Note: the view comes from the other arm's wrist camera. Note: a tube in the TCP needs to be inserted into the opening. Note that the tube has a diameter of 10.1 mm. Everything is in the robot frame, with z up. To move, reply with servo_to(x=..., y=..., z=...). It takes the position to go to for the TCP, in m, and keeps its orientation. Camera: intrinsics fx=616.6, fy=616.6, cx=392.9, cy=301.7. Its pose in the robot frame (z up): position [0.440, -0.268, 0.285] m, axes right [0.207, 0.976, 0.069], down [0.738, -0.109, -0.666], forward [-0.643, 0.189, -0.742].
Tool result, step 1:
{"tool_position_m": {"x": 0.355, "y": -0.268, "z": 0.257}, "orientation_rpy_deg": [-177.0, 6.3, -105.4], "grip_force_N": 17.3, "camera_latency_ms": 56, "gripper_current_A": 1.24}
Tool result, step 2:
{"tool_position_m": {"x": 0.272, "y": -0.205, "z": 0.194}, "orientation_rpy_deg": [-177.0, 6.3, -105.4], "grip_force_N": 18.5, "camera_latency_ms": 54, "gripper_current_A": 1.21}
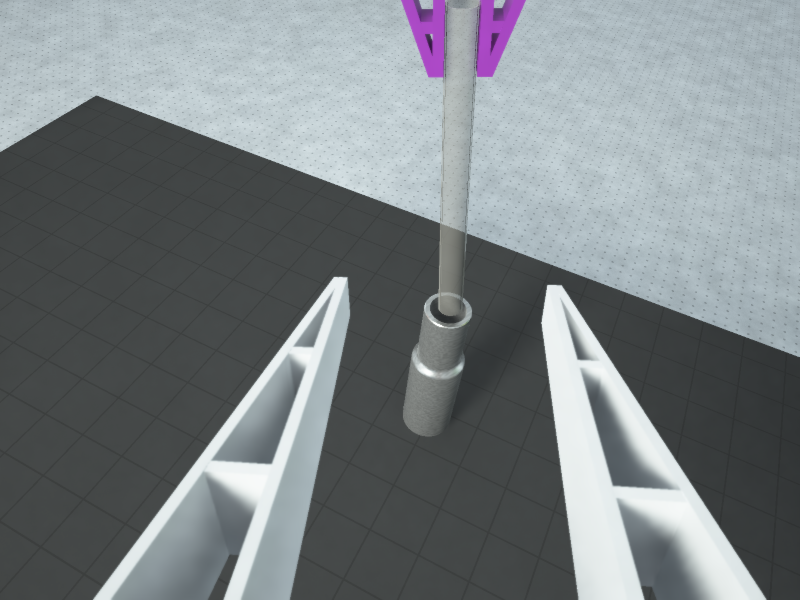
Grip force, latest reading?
18.5 N
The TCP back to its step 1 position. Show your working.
Now at {"x": 0.272, "y": -0.205, "z": 0.194}
Move by {"x": 0.083, "y": -0.063, "z": 0.063}
x: 0.272 + 0.083 = 0.355
y: -0.205 - 0.063 = -0.268
z: 0.194 + 0.063 = 0.257
Answer: servo_to(x=0.355, y=-0.268, z=0.257)
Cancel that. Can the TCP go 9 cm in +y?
servo_to(x=0.272, y=-0.115, z=0.194)
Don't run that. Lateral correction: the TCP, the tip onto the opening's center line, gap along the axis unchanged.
servo_to(x=0.269, y=-0.204, z=0.194)
